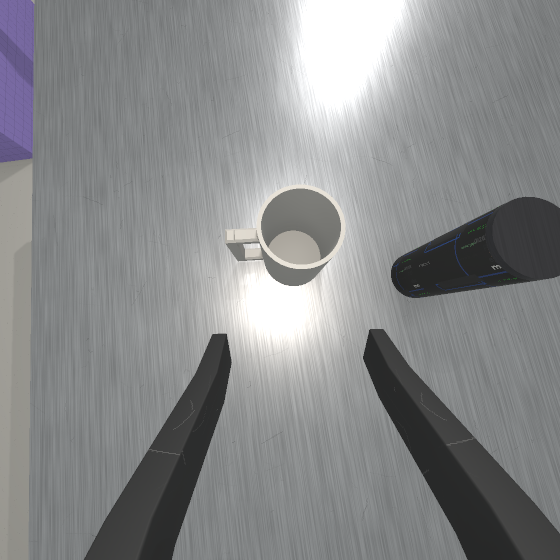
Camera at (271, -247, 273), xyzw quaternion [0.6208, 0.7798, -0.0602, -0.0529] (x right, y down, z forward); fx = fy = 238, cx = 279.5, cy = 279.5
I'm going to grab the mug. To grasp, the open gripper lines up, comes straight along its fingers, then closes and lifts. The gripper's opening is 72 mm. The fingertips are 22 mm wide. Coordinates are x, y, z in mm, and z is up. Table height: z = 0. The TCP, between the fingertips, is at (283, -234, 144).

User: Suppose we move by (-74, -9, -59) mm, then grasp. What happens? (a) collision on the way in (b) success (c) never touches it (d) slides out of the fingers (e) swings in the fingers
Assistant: b

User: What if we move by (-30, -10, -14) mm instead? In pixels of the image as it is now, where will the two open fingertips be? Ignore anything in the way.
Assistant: (230, 292) and (349, 288)

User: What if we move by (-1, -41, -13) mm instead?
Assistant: (166, 329) and (289, 325)

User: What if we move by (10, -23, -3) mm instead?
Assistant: (183, 357) and (318, 353)

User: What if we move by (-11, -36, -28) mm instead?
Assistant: (188, 314) and (298, 310)
